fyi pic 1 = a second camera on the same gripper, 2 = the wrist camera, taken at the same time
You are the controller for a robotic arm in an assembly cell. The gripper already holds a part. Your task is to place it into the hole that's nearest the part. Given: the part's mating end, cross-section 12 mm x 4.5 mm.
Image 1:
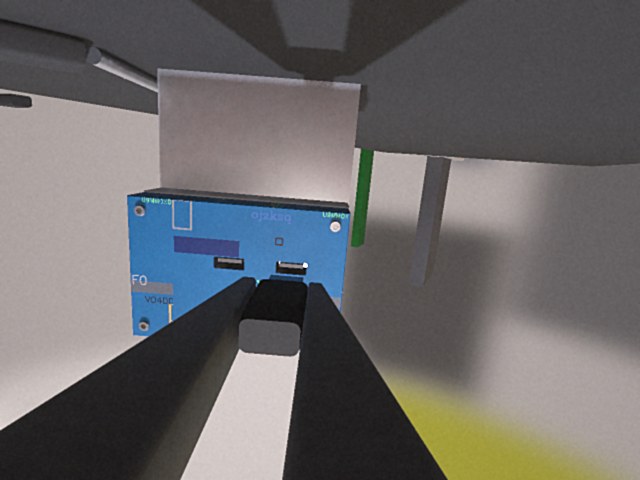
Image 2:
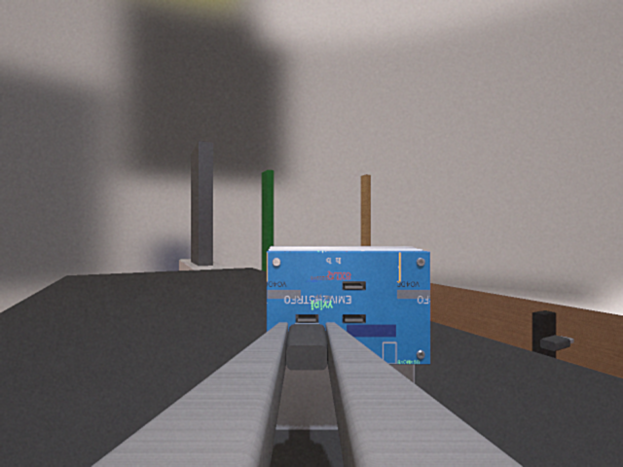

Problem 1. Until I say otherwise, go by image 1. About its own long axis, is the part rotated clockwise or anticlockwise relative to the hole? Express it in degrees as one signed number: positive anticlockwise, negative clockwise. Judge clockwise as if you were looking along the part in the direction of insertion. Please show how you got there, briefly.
Across its tip, its midline runs from (270, 280) to (303, 283)
Matched to the hole, that would run from (270, 280) to (303, 283)
So it's rolled about 0°
Answer: 0

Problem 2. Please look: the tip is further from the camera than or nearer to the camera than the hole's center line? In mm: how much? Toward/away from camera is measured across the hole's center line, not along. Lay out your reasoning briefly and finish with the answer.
Image 1: tip at (286, 281), hole at (291, 268)
Image 2: tip at (306, 327), hole at (306, 318)
Let g be the gap along the axis, d the offset away from image 1's camera, and s the offset to the right in image 1
s ≈ -0.1 mm
In image 1 it looks 4.9 mm out along the axis: 0.32 g + 0.95 d = 4.9
In image 2 it looks 4.1 mm out along the axis: 0.24 g - 0.95 d - 0.22 s = 4.1
Solving: g = 16.0 mm, d = -0.2 mm
Answer: 0.2 mm nearer

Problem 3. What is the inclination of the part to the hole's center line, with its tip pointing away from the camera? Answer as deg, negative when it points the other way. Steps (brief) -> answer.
Tip at (286, 281)
30 mm back along its center line: (275, 318)
If it were straight, that would be at (275, 318)
The difference has a component of 0.0 px nearer to the camera
At about 3.32 px/mm, that's 0.0 / 3.32 = 0.0 mm
Its back end leans asin(0.0 / 30) = 0° that way
Answer: 0

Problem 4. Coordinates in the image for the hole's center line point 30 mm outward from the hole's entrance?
(282, 296)

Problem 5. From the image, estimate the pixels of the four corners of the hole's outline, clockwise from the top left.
(275, 261), (307, 263), (306, 275), (275, 273)

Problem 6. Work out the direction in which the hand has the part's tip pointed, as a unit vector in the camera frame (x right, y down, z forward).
[0.03, -0.23, 0.97]

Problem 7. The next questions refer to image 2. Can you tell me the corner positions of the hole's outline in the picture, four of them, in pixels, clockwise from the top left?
(295, 314), (318, 314), (318, 323), (295, 323)

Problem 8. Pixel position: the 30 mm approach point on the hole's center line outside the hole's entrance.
(306, 335)

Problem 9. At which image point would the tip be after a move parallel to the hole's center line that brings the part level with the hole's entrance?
(306, 319)

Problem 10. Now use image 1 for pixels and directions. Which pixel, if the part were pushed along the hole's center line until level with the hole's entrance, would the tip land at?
(291, 268)

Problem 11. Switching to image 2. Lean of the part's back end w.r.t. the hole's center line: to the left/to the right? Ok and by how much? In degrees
0°
